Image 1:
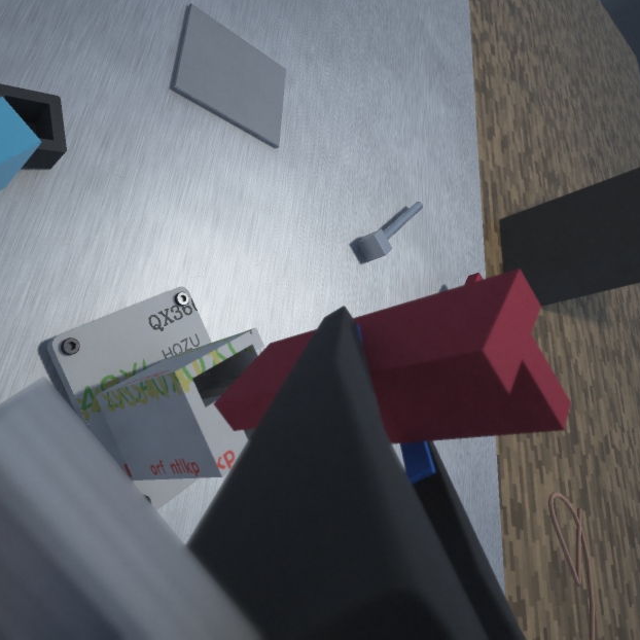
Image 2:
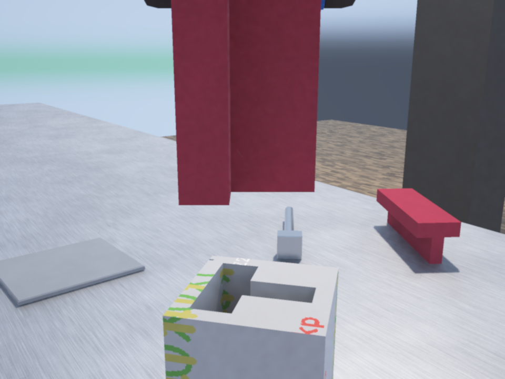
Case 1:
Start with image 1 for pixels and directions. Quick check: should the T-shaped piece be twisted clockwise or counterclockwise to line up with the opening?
clockwise
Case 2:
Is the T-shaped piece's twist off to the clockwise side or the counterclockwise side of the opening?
counterclockwise
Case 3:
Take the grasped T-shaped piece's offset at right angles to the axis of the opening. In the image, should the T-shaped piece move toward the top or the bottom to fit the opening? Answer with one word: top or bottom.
top
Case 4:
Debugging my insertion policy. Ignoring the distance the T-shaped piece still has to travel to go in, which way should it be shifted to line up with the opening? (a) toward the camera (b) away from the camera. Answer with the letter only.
b
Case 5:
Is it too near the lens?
Yes
